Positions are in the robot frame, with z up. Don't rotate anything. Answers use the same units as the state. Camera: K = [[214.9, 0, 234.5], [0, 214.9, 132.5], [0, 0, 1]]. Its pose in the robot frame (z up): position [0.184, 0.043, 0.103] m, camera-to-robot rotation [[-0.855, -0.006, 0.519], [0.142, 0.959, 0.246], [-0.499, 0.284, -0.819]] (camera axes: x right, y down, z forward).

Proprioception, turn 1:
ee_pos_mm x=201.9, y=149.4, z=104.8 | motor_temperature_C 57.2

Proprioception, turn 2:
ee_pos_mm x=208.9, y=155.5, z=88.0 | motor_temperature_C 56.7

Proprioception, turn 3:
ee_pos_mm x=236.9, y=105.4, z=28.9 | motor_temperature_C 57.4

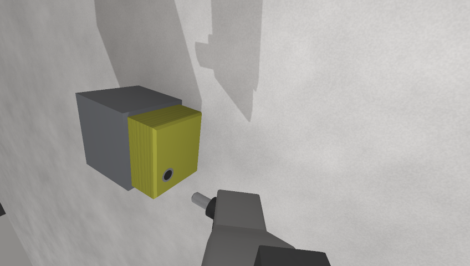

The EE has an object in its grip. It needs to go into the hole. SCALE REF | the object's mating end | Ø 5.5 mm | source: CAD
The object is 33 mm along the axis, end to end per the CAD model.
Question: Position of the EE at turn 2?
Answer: x=208.9, y=155.5, z=88.0
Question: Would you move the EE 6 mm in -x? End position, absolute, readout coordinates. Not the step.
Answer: x=230.9, y=105.4, z=28.9
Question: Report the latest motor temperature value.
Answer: 57.4 C
